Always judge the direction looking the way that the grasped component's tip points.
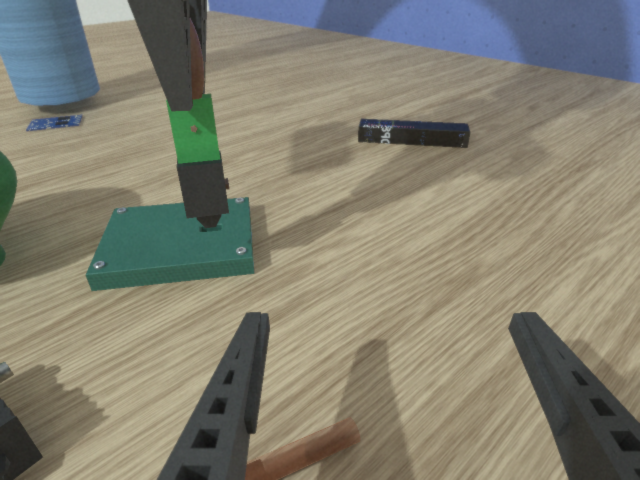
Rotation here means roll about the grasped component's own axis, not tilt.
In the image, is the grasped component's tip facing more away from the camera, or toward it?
Away
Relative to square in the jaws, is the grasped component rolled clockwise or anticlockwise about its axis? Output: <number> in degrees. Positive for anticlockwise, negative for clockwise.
14
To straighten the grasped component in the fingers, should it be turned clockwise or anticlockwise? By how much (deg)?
14 degrees clockwise
